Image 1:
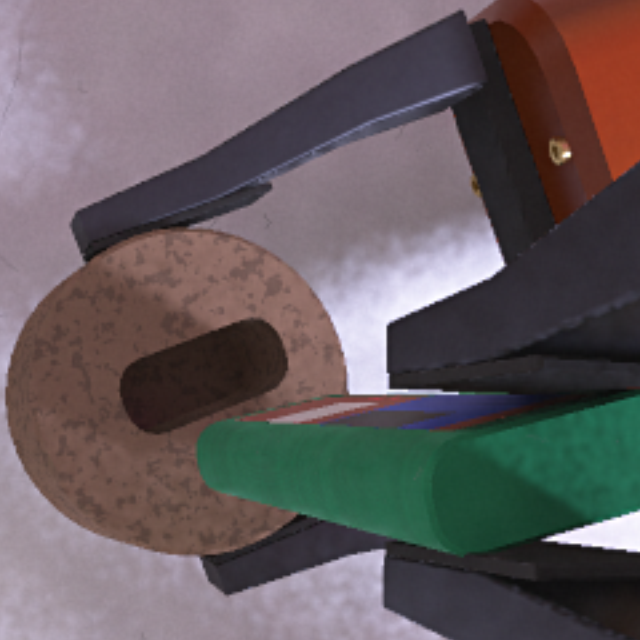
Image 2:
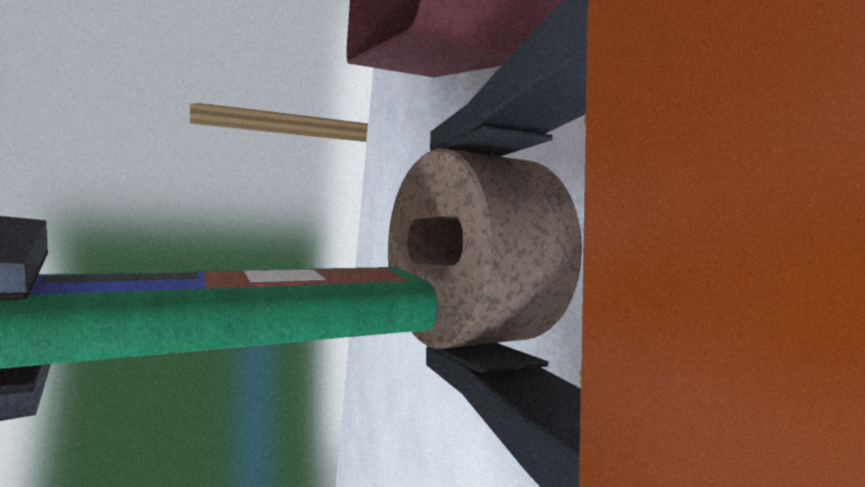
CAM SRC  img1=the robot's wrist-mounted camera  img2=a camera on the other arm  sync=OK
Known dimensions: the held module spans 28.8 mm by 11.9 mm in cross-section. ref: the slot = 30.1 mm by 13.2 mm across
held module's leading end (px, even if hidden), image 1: (279, 443)
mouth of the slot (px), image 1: (205, 375)
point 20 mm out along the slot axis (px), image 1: (240, 368)
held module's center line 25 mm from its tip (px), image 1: (326, 448)
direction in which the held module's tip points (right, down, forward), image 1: [-0.33, -0.03, 0.94]
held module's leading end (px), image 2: (412, 296)
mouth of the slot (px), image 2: (432, 240)
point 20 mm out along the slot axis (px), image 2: (365, 239)
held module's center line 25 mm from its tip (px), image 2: (316, 301)
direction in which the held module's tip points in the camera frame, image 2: [0.89, 0.00, 0.45]
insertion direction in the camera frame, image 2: [0.87, 0.02, 0.50]
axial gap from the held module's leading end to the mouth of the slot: 9 mm
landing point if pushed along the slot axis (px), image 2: (441, 295)
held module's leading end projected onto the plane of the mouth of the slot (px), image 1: (263, 443)
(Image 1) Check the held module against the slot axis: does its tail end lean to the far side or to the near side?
near side
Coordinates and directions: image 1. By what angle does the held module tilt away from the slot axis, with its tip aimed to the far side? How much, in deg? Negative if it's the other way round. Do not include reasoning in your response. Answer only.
3
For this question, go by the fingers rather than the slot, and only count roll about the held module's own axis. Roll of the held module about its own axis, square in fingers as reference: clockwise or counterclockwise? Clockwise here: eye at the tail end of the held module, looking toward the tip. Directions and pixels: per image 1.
counterclockwise
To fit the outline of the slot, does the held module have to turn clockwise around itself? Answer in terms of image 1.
no
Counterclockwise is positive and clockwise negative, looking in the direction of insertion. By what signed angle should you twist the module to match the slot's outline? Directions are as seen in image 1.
+8°
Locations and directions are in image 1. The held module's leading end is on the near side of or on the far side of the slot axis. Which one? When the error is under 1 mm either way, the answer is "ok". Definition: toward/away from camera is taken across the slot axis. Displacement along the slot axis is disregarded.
far side
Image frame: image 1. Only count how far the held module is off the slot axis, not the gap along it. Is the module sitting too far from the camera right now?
Yes
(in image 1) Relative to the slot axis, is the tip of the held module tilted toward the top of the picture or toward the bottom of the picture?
up
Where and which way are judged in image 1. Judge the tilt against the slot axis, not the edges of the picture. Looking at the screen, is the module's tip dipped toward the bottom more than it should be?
No
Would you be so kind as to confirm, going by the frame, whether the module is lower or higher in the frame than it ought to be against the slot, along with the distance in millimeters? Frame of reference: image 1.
Lower, 13 mm
